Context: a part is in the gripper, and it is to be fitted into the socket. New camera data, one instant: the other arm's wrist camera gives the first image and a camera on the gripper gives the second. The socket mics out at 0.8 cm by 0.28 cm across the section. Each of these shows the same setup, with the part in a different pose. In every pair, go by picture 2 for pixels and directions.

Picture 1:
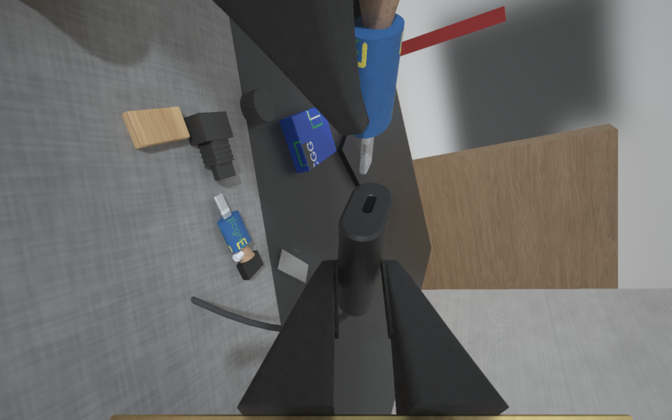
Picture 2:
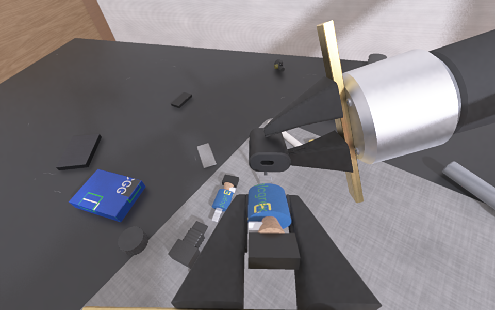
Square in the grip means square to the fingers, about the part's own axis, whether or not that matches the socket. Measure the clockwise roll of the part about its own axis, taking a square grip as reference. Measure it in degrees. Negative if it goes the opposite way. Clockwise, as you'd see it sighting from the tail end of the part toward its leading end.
0

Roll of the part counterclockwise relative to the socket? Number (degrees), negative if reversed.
0

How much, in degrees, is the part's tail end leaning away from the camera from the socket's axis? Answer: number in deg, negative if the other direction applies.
0

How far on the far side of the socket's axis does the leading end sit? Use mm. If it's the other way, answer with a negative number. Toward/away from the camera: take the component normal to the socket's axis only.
+2.2

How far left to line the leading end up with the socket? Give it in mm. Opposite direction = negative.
-2.2
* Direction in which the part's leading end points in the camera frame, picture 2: [0.01, -0.43, 0.90]

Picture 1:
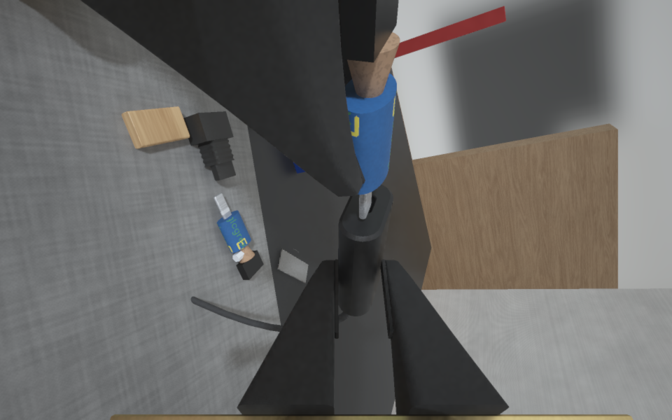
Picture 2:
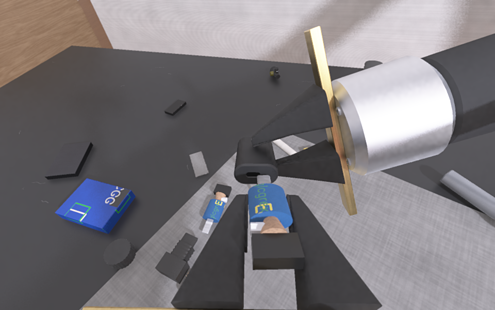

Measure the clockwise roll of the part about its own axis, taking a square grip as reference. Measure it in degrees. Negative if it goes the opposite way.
0

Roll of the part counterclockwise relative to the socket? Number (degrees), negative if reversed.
0

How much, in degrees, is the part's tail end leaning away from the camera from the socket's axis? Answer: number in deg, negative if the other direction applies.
+2

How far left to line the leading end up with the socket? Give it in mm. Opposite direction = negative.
+5.7
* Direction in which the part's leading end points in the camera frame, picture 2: [-0.03, -0.43, 0.90]

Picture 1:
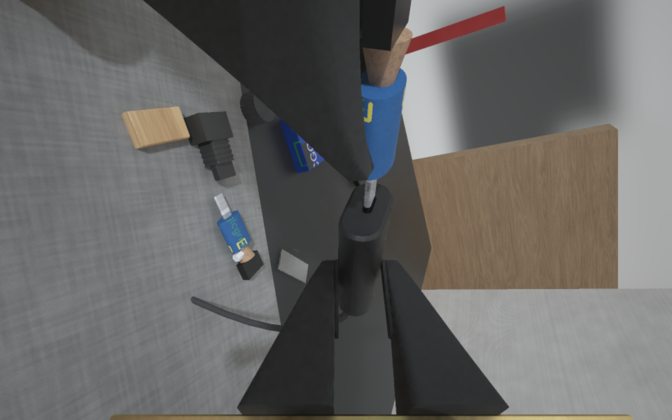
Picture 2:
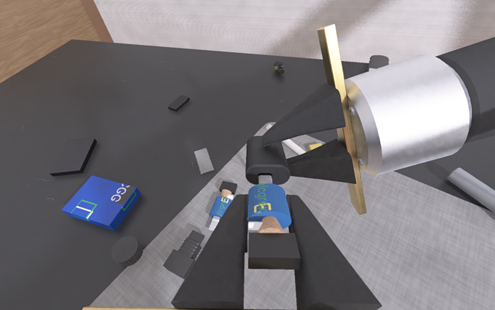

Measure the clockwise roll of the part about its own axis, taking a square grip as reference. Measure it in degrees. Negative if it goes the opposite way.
0

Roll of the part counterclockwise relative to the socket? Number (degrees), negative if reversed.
0

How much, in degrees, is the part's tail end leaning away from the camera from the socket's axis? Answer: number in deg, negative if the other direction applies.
0

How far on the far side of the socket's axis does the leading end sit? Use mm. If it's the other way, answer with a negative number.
0.0

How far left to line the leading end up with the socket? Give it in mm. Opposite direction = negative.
0.0
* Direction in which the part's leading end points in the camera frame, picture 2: [0.01, -0.43, 0.90]

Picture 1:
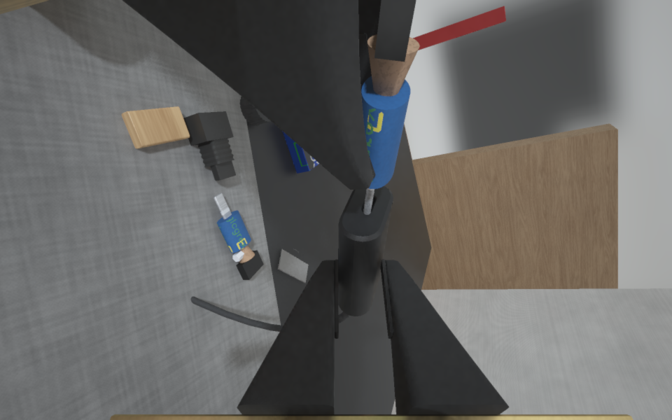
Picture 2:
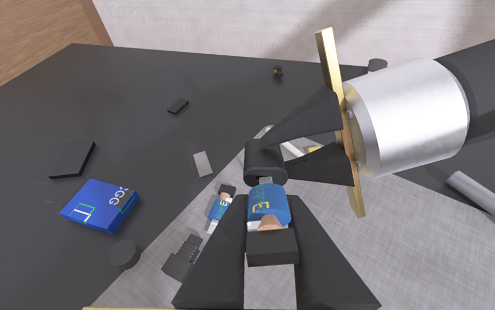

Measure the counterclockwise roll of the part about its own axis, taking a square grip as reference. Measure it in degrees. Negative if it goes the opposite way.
+8

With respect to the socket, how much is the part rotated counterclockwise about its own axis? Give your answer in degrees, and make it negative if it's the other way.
+8

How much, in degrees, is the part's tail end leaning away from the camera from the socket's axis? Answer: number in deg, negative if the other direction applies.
-2

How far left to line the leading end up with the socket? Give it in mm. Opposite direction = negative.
+1.6
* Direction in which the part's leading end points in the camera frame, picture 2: [0.03, -0.38, 0.92]

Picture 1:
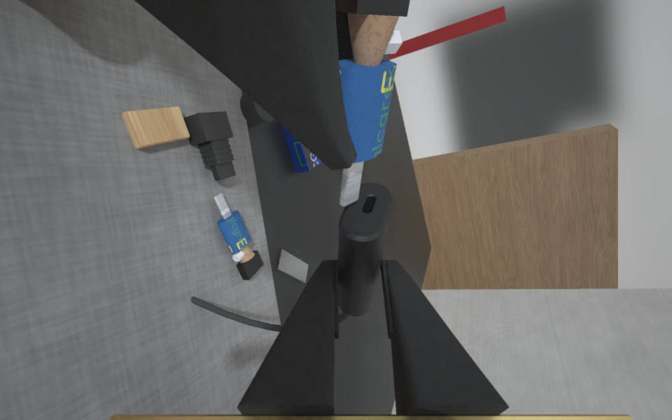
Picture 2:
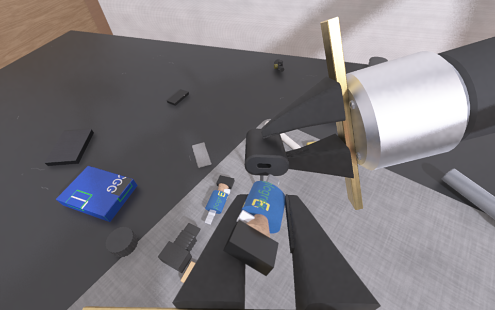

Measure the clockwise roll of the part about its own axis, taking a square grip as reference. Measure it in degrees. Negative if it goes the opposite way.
+27

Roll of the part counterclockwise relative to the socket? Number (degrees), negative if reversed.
-25

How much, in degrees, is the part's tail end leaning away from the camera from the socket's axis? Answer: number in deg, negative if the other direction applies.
-3

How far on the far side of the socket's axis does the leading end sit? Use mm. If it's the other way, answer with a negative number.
+5.8

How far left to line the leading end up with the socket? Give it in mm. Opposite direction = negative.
+4.7
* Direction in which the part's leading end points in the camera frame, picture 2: [0.25, -0.39, 0.88]

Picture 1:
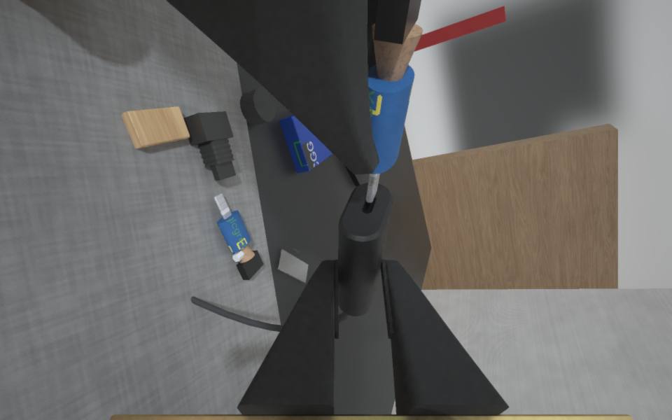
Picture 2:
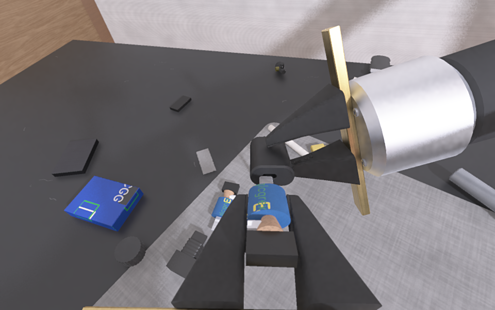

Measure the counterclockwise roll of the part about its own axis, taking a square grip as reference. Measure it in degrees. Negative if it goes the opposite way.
0

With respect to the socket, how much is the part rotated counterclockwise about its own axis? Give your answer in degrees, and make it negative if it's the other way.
0

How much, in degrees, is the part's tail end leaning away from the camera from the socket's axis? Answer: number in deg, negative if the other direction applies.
-2

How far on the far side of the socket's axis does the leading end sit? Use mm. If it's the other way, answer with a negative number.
-0.4

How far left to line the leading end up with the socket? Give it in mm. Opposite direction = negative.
-2.0
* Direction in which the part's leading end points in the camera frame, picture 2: [0.04, -0.40, 0.92]
